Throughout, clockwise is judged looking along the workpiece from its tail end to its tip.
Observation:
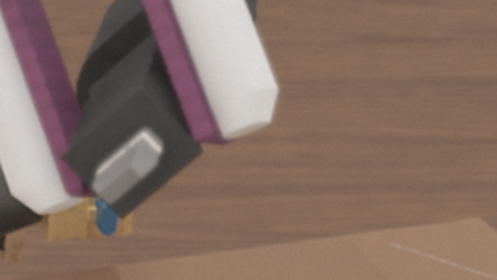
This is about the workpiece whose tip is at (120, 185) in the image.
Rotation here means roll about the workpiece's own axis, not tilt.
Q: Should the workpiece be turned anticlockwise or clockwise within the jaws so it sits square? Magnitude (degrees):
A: 17° anticlockwise
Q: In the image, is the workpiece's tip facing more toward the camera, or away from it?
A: Toward
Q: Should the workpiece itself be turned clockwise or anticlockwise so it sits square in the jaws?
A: Anticlockwise
